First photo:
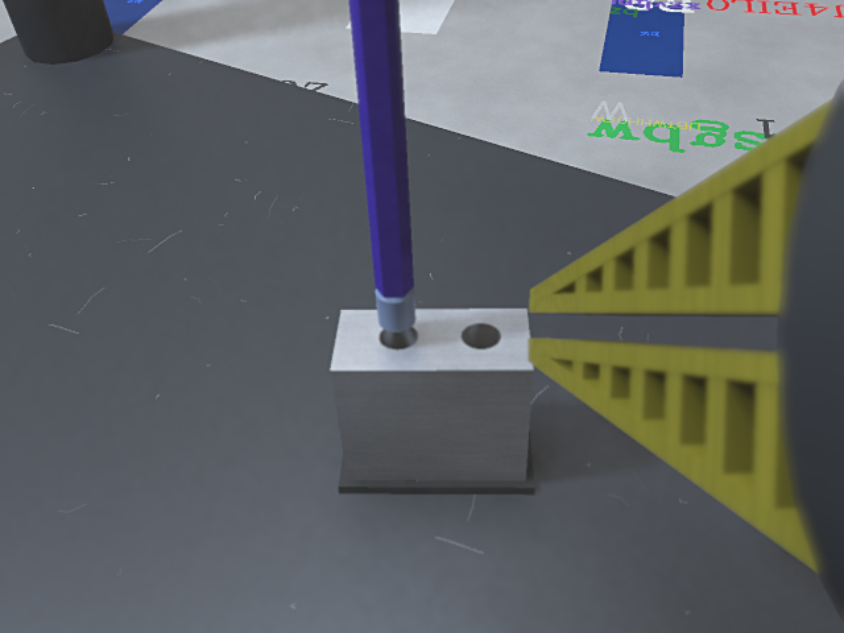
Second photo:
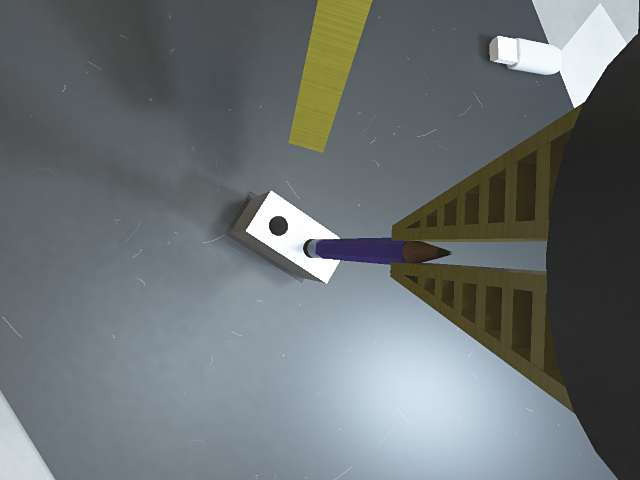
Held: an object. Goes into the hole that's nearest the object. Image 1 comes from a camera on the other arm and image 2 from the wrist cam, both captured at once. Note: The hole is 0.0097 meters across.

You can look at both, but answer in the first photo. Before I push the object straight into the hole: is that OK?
Yes. It's lined up and straight, so push it straight in.
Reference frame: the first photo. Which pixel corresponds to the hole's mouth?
[398, 336]
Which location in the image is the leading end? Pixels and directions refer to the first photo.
[397, 322]
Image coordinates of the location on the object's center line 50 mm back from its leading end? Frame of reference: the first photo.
[383, 131]
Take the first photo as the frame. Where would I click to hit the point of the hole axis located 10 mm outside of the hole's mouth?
[396, 304]
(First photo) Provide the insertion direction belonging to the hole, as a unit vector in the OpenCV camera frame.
[0.04, 0.77, 0.64]
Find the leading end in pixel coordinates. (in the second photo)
[315, 248]
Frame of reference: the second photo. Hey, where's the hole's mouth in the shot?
[312, 248]
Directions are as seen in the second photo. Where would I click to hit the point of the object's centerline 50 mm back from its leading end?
[360, 250]
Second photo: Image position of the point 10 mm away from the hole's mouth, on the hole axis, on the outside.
[319, 248]
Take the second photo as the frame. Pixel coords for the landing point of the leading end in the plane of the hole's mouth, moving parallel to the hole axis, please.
[312, 248]
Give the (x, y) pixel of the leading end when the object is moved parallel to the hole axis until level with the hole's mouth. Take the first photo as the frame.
[398, 336]
